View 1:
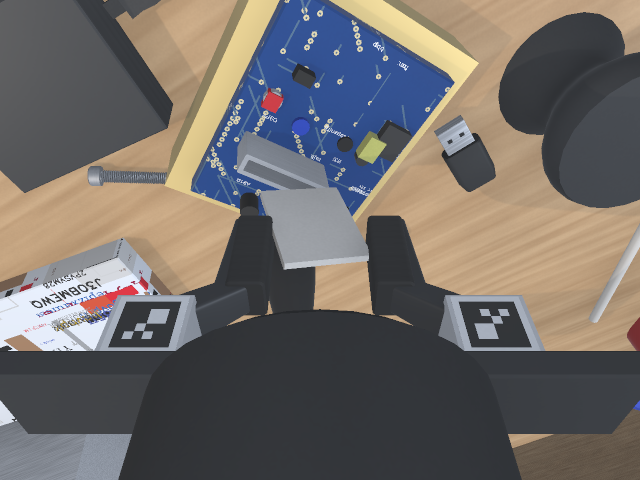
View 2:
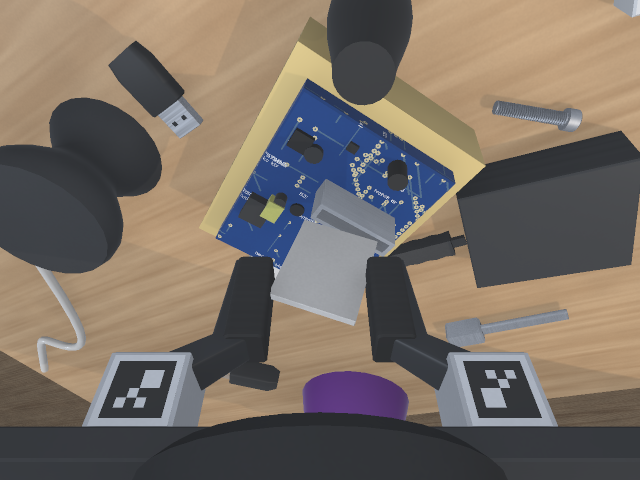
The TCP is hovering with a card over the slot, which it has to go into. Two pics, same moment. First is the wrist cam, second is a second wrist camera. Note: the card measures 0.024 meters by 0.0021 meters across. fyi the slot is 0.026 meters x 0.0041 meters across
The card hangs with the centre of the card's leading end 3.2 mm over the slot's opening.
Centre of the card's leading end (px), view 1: (298, 191)
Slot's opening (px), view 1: (284, 180)
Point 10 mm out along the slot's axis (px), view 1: (286, 200)
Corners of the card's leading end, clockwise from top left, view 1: (260, 190), (336, 186), (335, 192), (260, 196)
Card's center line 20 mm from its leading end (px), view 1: (316, 233)
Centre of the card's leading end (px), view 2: (340, 232)
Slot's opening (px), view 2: (353, 231)
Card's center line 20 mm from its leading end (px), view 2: (323, 277)
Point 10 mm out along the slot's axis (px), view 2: (351, 253)
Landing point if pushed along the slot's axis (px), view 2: (341, 225)
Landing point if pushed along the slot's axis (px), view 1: (297, 185)
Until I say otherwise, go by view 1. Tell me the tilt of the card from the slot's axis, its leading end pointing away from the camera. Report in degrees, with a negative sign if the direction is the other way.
-1
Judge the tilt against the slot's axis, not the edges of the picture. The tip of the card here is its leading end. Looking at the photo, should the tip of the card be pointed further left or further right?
It should be pointed further right.
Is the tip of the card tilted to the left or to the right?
The tip is tilted to the left.
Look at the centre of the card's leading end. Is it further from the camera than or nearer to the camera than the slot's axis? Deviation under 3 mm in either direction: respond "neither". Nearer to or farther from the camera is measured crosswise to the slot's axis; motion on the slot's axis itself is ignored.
neither
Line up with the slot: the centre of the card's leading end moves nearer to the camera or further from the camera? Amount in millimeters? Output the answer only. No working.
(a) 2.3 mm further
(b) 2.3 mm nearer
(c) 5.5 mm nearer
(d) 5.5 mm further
b
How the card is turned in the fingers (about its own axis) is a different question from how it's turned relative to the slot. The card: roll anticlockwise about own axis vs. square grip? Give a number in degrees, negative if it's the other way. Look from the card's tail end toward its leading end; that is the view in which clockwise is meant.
-8
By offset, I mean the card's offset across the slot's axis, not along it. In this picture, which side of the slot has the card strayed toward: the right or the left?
It has strayed toward the right.
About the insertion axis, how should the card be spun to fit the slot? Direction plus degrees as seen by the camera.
CW 23°
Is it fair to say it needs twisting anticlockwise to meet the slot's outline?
No
